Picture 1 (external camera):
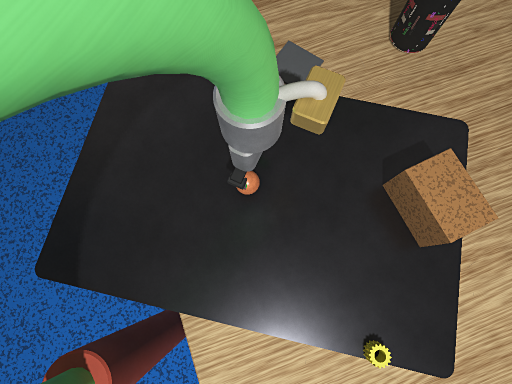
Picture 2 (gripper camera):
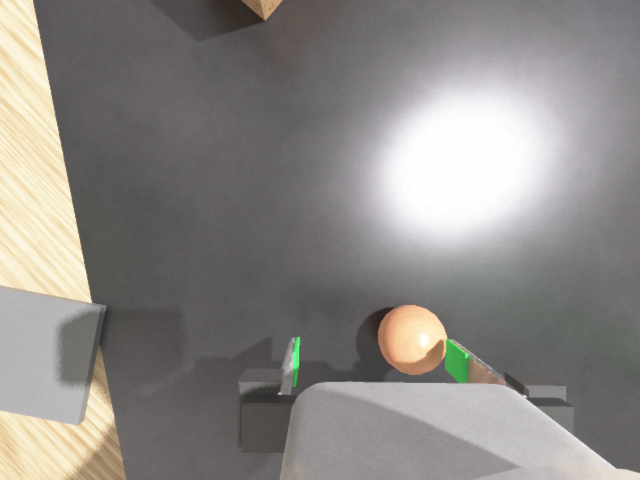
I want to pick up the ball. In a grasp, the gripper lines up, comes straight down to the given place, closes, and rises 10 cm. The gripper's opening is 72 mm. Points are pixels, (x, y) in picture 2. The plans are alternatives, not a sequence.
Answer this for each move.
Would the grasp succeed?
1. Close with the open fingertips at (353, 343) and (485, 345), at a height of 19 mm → Yes.
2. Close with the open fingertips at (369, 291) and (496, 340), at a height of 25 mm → No.
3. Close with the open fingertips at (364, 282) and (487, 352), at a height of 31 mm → No.
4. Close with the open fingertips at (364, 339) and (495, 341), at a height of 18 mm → Yes.
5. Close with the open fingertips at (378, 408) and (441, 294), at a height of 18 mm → Yes.
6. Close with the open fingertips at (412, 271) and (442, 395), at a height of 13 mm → Yes.
